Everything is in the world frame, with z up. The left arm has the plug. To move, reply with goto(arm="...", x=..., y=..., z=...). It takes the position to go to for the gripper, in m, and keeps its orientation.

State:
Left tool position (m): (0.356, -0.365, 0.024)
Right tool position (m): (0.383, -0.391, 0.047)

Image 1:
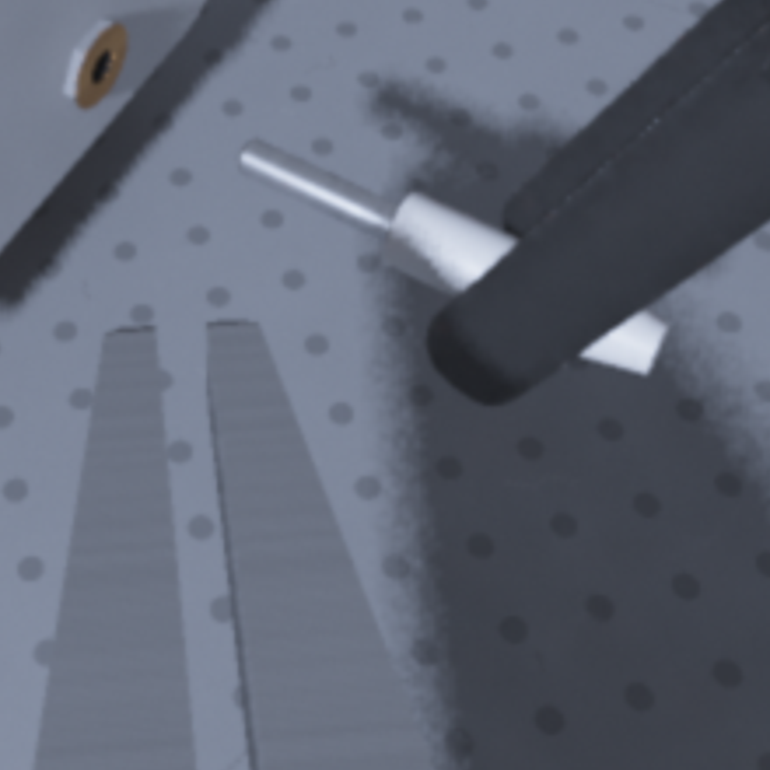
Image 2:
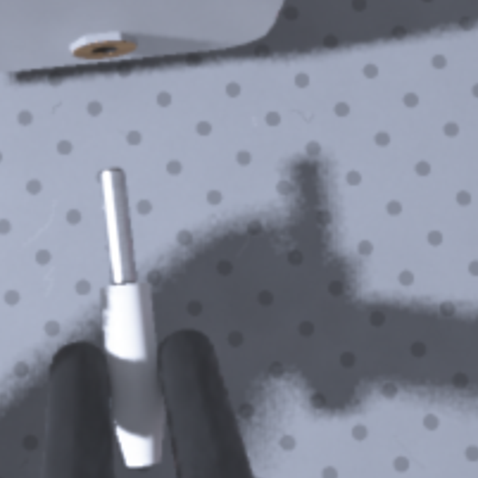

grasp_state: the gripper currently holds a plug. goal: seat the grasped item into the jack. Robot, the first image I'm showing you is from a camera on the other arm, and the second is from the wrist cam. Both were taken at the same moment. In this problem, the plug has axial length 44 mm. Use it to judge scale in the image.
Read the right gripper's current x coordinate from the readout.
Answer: 0.383 m
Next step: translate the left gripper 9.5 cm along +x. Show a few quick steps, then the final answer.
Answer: Now at (0.356, -0.365, 0.024)
Move by (0.095, 0.000, 0.000)
x: 0.356 + 0.095 = 0.451
y: -0.365 + 0.000 = -0.365
z: 0.024 + 0.000 = 0.024
So: goto(arm="left", x=0.451, y=-0.365, z=0.024)
